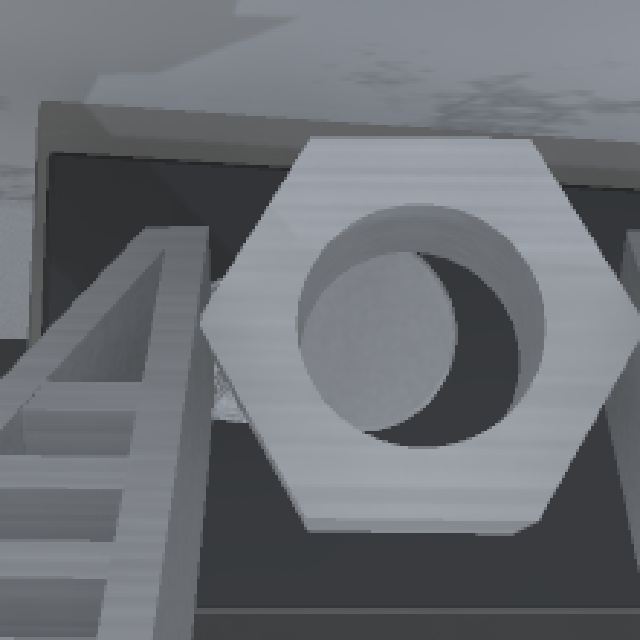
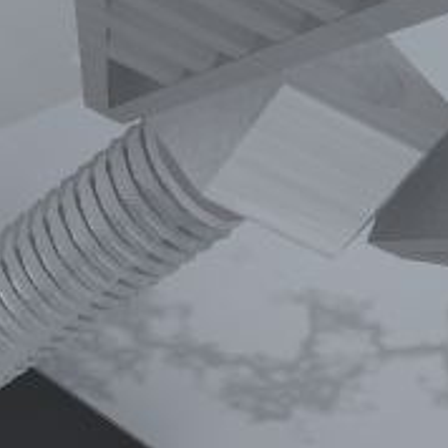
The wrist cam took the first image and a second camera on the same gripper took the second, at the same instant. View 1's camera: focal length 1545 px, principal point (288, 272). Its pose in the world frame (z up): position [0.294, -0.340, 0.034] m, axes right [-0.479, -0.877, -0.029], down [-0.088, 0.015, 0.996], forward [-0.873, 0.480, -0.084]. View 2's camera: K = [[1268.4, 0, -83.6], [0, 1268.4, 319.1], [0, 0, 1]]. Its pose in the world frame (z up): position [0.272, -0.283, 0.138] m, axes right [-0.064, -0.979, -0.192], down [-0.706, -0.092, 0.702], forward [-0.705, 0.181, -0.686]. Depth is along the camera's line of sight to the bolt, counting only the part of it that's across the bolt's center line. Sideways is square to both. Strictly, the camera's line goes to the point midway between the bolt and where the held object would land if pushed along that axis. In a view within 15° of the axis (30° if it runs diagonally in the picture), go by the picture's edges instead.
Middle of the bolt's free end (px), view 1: (363, 332)
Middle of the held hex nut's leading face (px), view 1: (409, 358)
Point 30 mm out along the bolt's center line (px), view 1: (500, 312)
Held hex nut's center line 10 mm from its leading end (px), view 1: (417, 333)
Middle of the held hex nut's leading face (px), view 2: (254, 159)
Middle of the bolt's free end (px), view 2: (202, 163)
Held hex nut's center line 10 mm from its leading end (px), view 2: (313, 82)
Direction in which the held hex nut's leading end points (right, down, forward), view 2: [-0.41, 0.68, 0.61]
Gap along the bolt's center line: 0.0054 m
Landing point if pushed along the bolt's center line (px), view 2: (215, 187)
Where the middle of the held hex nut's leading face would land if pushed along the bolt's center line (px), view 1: (389, 360)
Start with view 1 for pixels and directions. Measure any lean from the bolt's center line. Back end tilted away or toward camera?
toward
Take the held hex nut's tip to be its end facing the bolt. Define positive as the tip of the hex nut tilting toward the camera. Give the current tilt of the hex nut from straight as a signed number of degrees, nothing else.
-13
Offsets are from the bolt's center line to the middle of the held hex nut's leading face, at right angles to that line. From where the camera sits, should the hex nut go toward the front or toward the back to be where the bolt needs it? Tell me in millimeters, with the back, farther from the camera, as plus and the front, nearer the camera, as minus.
-1.8 mm
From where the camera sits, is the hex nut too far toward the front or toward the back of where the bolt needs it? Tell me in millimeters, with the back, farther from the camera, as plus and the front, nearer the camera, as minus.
+1.8 mm
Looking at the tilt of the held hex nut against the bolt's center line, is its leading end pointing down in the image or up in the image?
Down
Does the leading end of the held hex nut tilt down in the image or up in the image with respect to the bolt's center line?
Down
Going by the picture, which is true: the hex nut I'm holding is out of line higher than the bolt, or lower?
lower
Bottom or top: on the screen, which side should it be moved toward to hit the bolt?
top
